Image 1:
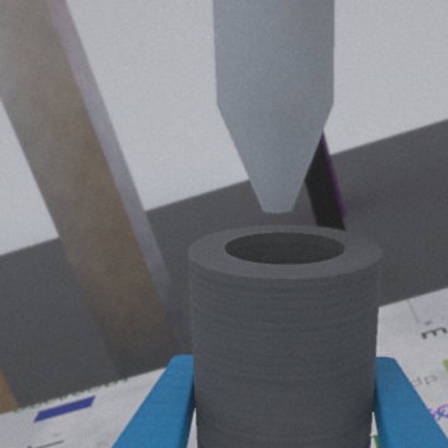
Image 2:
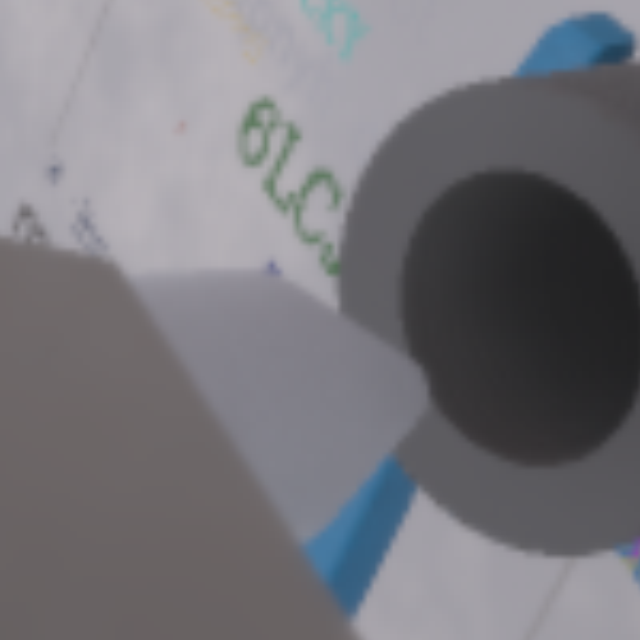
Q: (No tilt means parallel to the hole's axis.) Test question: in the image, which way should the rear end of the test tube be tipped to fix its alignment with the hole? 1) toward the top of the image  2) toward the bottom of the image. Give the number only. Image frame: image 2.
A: 2
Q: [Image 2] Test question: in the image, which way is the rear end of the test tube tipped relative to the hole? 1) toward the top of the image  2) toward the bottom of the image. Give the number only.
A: 1
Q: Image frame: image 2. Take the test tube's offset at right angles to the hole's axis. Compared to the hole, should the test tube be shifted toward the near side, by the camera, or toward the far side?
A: Toward the near side, 5 mm.
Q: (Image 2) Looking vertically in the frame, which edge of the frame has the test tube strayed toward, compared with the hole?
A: The bottom edge
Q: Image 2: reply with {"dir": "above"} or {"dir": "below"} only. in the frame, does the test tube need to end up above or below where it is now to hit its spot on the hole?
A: {"dir": "above"}
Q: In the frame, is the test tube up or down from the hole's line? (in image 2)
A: It's down from the line in the frame.
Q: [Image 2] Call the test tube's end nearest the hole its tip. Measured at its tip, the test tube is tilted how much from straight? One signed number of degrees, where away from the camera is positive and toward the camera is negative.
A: +3°
